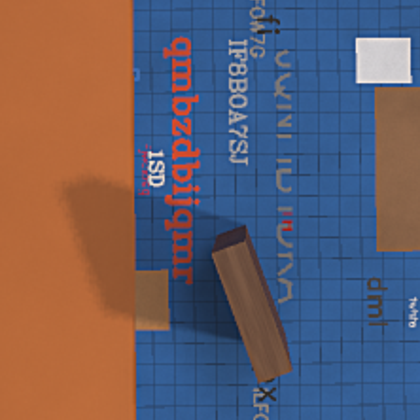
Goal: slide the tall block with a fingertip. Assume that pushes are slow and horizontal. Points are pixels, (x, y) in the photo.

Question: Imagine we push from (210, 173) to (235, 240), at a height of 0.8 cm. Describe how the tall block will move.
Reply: It slides along with almost no turn.
